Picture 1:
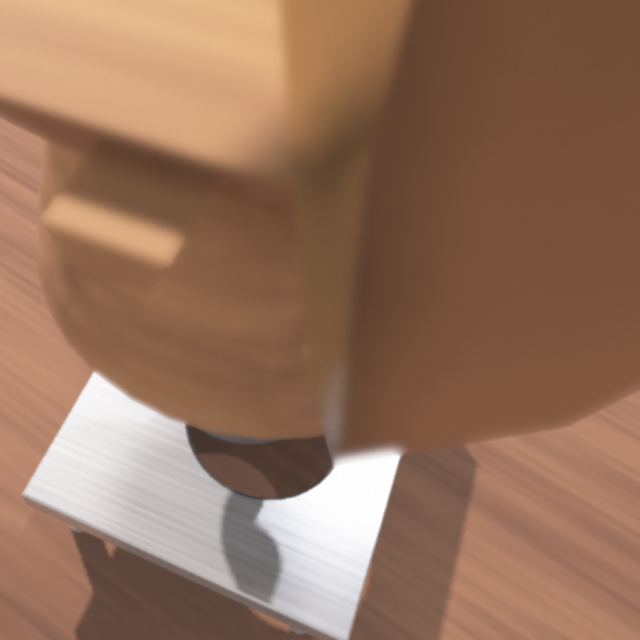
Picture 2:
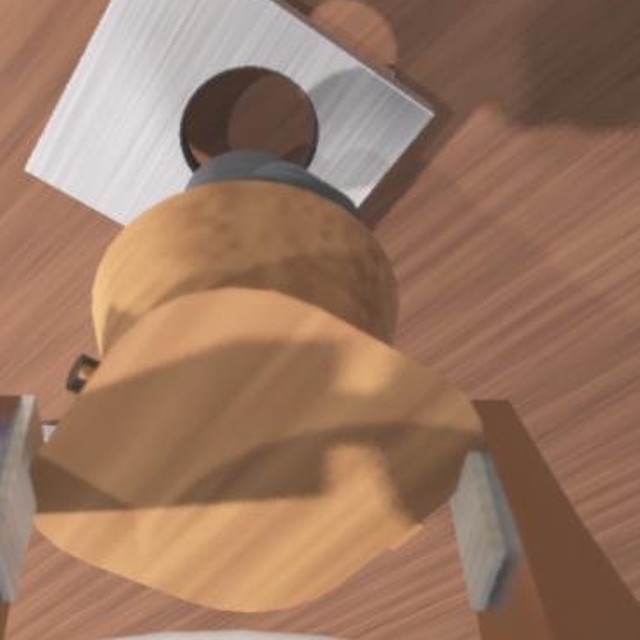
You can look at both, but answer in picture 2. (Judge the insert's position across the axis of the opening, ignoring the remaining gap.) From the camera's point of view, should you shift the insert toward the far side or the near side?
The near side
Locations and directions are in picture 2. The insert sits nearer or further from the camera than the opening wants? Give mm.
Further, 5.2 mm.
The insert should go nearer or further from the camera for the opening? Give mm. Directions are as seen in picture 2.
Nearer, 5.2 mm.
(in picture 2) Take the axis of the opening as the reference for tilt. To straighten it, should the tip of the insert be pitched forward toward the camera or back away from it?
The tip should be pitched back away from the camera.
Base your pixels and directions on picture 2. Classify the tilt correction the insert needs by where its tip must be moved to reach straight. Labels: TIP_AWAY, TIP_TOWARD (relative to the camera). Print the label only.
TIP_AWAY
